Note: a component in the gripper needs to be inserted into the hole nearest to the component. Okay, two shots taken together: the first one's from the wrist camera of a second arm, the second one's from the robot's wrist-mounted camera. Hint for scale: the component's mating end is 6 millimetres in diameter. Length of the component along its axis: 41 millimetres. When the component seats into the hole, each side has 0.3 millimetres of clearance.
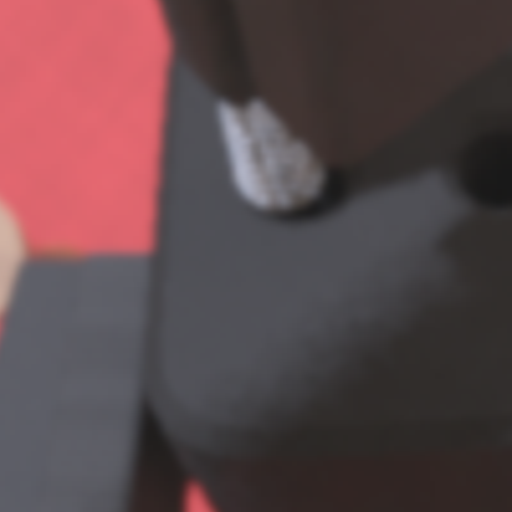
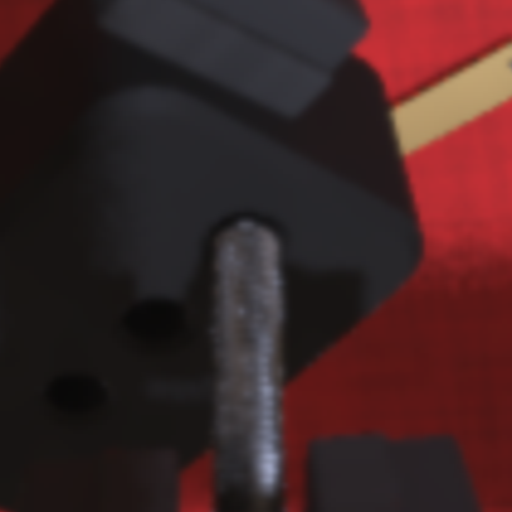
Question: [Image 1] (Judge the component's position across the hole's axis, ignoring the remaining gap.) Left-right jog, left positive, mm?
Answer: -1.3 mm
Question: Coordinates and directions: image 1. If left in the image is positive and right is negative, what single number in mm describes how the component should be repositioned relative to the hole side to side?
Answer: -1.3 mm
